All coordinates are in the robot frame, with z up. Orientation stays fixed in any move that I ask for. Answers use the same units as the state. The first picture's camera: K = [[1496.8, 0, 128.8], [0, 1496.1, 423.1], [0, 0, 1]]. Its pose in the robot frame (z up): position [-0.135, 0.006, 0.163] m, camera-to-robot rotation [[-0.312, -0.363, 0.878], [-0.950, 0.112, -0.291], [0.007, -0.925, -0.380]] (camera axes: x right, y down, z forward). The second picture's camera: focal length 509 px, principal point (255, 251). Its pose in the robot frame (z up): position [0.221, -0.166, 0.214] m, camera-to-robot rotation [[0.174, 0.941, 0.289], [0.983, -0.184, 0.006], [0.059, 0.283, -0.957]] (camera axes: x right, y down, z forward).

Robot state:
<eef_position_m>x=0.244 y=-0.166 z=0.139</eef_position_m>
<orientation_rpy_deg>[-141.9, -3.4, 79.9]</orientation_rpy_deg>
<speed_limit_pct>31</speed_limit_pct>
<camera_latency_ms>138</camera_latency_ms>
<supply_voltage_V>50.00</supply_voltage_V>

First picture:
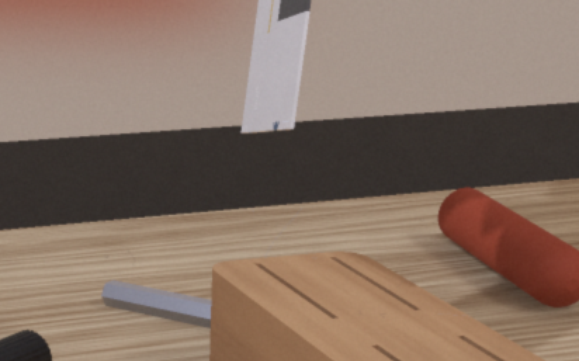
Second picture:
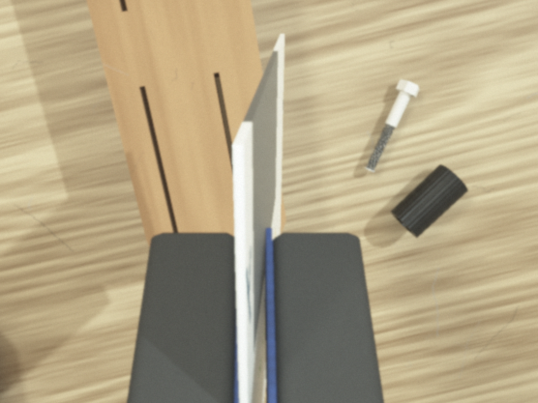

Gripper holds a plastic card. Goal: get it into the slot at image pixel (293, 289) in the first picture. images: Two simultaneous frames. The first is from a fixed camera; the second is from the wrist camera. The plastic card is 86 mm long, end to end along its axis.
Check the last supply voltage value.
50.00 V
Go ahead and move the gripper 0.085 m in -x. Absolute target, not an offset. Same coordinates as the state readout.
x=0.159 y=-0.166 z=0.139
